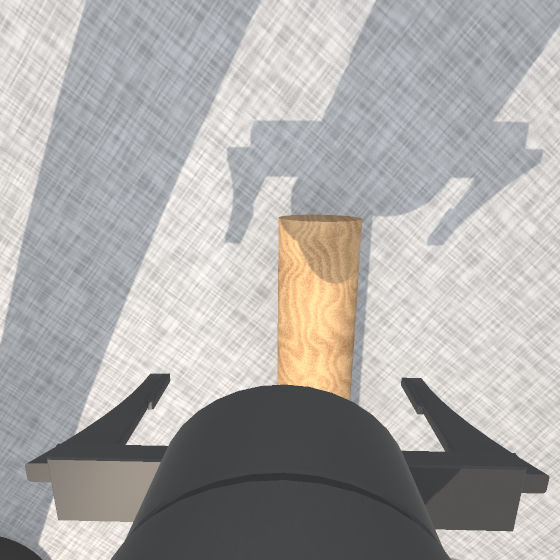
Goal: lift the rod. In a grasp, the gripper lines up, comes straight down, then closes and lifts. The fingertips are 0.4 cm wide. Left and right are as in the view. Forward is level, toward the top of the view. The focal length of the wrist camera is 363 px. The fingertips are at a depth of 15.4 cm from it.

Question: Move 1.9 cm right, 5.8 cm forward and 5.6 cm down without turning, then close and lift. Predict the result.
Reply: It's held firmly, and lifts cleanly.

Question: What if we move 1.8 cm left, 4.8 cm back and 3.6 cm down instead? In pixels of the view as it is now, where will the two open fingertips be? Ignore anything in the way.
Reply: (164, 420) and (340, 423)

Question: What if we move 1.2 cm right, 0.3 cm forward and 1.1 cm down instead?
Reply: (204, 359) and (422, 363)
